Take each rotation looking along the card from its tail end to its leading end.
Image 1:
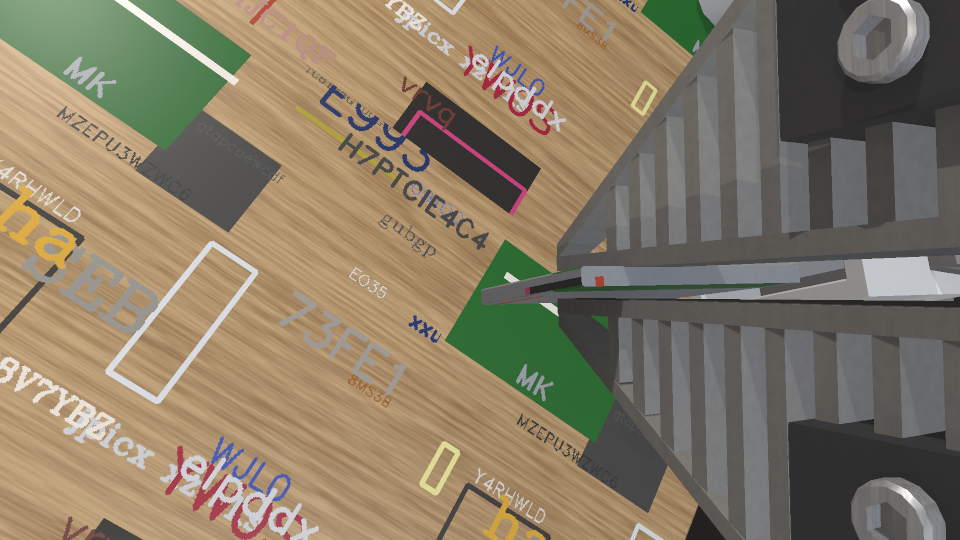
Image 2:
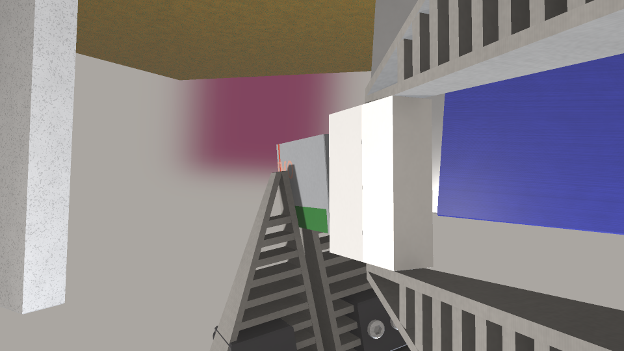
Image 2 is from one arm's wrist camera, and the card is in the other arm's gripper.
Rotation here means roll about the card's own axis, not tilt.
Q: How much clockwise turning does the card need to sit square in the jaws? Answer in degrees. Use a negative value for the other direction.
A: 5.5

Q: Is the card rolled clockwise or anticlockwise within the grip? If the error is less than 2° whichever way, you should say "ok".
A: Anticlockwise
